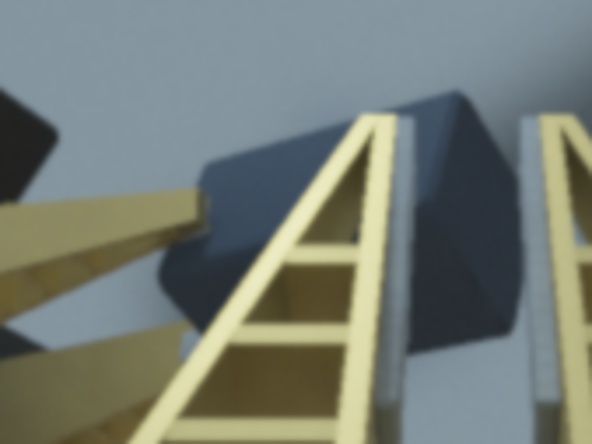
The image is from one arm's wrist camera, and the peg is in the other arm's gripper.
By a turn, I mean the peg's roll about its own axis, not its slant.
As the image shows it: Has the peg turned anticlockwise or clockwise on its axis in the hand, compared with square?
clockwise
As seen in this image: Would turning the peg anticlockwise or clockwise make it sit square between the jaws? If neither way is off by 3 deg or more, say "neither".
anticlockwise
